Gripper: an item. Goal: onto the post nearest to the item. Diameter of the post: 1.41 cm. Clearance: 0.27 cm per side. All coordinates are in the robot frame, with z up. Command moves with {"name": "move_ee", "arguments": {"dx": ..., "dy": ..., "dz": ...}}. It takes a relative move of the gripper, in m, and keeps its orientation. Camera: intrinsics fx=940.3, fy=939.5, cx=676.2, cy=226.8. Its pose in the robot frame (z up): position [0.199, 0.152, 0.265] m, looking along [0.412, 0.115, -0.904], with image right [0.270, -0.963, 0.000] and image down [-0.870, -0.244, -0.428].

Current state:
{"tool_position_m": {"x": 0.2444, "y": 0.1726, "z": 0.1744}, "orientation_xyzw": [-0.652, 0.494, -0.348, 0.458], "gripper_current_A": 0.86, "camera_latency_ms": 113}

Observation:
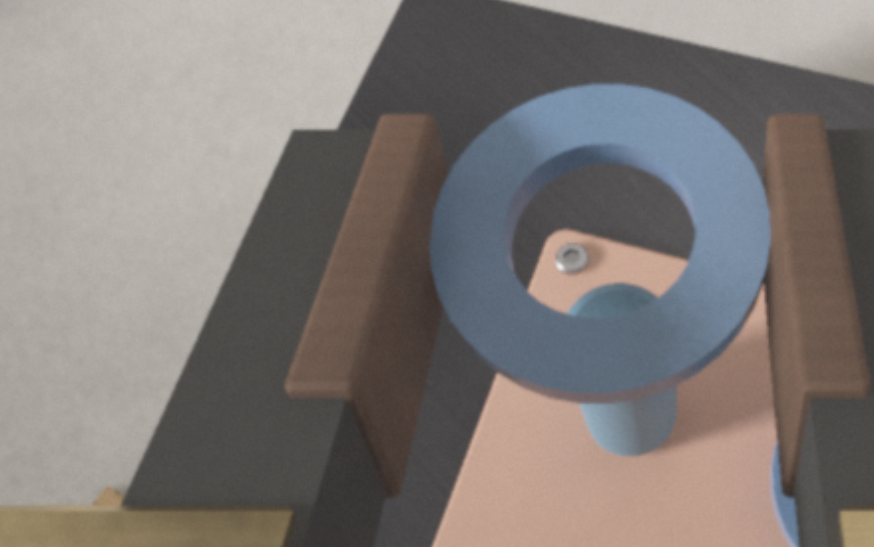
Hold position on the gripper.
{"name": "move_ee", "arguments": {"dx": 0.0000, "dy": 0.0000, "dz": 0.0000}}
